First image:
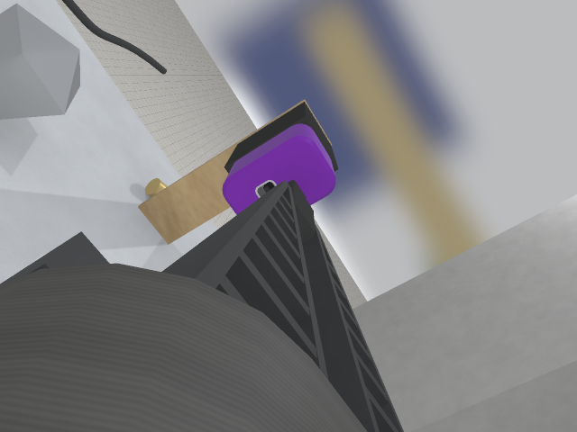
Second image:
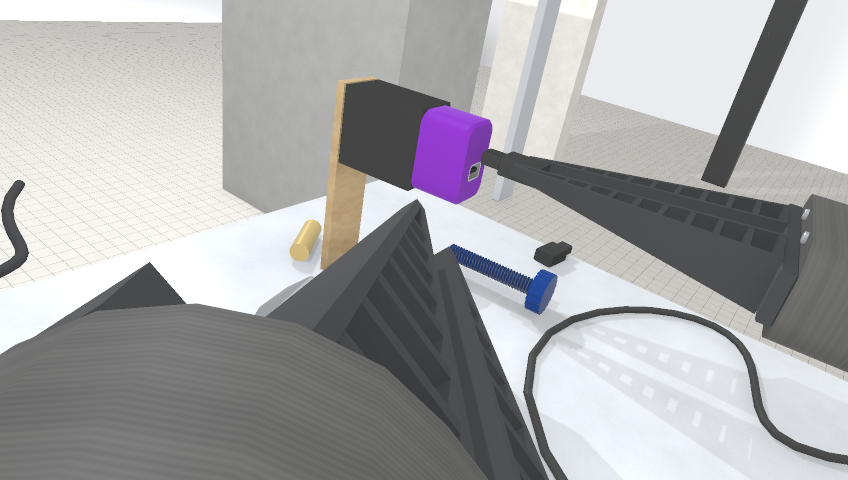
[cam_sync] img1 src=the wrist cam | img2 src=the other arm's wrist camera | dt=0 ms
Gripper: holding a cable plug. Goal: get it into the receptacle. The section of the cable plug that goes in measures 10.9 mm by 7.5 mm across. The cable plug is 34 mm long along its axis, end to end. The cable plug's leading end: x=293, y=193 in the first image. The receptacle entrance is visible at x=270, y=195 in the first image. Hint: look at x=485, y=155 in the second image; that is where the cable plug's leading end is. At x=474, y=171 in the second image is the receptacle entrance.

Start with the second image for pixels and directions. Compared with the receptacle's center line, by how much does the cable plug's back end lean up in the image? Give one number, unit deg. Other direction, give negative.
0
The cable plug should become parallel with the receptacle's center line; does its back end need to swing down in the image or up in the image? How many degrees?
0°
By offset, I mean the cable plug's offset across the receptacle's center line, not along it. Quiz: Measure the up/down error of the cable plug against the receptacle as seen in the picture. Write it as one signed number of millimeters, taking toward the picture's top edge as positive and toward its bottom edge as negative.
+10.1 mm
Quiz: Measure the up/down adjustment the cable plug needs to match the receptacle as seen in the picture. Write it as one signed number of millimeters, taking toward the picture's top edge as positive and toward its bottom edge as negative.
-10.1 mm
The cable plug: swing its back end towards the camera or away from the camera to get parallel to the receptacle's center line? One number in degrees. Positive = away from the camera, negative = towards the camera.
0
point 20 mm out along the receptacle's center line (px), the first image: x=267, y=212
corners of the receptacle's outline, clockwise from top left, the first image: x=255, y=189, x=271, y=180, x=285, y=201, x=270, y=210
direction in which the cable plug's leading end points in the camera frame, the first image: [0.01, -0.37, 0.93]
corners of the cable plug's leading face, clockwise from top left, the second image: x=482, y=151, x=491, y=147, x=488, y=160, x=479, y=164
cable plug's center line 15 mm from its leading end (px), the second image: x=510, y=164
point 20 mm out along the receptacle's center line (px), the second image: x=506, y=183
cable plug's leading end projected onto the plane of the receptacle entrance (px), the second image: x=480, y=154
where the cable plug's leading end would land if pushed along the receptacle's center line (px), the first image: x=293, y=191
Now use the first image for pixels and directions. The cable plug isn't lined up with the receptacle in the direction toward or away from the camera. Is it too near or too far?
Too near
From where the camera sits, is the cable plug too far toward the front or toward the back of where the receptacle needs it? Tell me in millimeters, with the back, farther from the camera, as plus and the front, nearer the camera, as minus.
-3.3 mm
